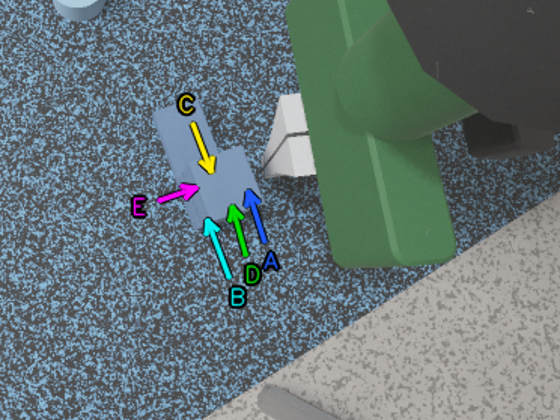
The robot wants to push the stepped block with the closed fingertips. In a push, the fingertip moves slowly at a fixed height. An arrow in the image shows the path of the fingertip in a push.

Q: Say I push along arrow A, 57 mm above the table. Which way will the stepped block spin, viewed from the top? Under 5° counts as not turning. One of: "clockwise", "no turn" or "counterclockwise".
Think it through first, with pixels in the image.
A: The push goes from (264, 241) to (248, 192).
In the image, it goes mostly up.
The center of mass is at (210, 181). Projected to the push's height, it's at (219, 172).
The push's line passes right of the center of mass.
Pushing up, right of the center of mass, turns it counterclockwise.
Answer: counterclockwise
